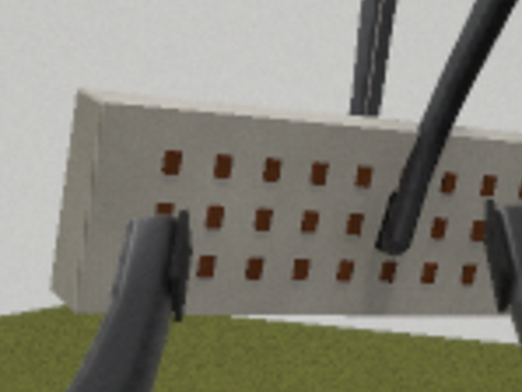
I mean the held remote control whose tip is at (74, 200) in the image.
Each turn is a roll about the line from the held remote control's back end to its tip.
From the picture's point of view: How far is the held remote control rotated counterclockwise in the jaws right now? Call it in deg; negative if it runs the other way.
-17

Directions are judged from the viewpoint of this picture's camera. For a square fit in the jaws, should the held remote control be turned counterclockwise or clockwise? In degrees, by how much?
17° counterclockwise

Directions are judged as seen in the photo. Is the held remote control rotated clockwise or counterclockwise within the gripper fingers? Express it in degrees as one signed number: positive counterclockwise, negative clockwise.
-17
